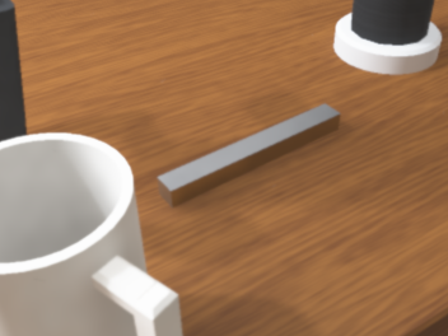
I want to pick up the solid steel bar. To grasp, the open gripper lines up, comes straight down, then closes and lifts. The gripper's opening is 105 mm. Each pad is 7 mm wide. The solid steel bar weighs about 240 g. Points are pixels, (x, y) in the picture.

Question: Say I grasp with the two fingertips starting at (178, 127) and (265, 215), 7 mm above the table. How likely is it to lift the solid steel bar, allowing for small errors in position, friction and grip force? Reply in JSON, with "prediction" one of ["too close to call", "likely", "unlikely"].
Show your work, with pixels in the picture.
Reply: Way in: clear.
The fingers overlap it by 6 mm from their tips.
Width at the pads: 15 mm
Once gripped, the pads press on it head-on.
Weight: about 240 g
Center of mass: (255, 151), 30 mm horizontally from the middle of where it's gripped
The pads can hold that.
Answer: {"prediction": "likely"}
